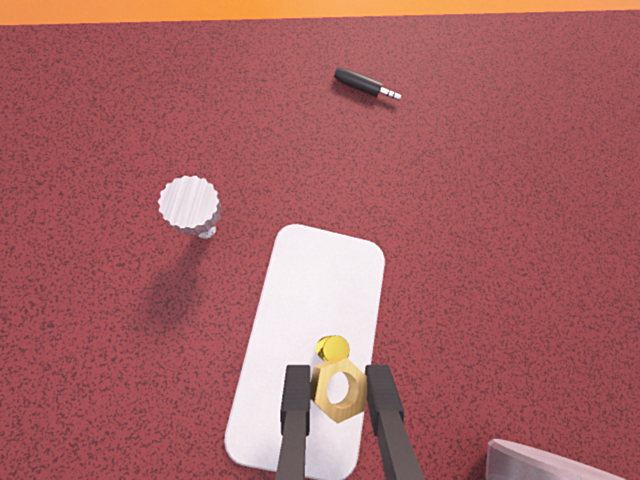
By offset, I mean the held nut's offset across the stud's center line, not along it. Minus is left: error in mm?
-1.9 mm

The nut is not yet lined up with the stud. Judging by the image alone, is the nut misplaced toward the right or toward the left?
Toward the left

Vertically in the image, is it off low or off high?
Low

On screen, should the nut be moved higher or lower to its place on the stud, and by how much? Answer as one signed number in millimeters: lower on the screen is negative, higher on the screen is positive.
+13.5 mm

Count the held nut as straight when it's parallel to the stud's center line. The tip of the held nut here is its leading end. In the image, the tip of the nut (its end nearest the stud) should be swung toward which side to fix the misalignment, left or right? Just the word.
right

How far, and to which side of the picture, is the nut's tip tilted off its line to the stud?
8° to the left

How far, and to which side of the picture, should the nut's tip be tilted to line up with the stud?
8° to the right
